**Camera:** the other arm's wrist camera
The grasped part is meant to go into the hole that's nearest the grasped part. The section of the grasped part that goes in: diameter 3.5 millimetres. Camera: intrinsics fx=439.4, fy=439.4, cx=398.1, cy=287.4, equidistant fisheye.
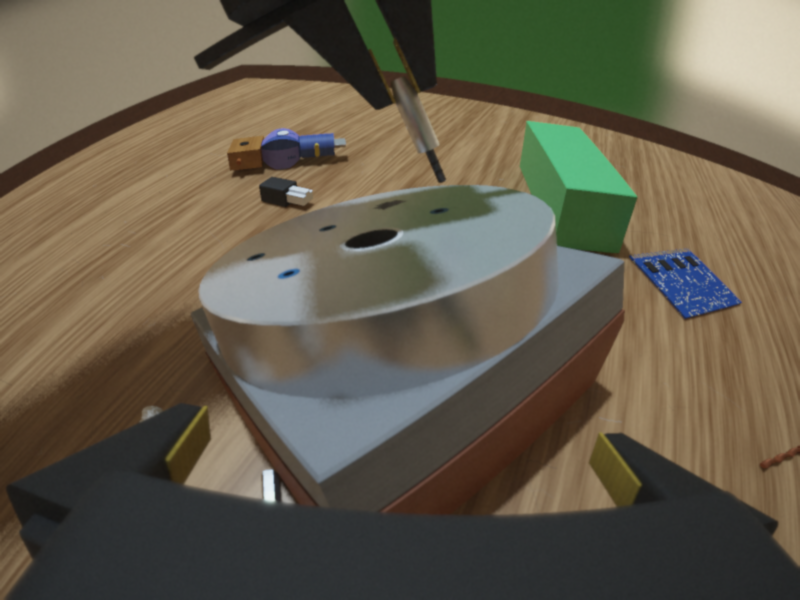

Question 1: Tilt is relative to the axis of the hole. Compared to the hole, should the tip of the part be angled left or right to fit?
Left.
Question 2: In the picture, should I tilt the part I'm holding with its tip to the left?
Yes
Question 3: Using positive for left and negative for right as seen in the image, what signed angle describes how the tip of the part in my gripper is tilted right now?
-13°
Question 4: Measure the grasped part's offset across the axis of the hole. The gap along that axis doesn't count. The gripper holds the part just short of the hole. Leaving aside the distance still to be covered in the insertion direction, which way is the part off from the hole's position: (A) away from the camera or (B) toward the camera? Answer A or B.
A
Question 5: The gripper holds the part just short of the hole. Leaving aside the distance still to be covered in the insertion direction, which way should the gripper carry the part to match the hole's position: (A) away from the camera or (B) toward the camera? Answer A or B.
B
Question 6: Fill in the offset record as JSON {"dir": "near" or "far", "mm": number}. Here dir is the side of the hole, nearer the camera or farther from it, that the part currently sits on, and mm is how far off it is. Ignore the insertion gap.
{"dir": "far", "mm": 2.7}
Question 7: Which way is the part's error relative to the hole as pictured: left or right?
Right
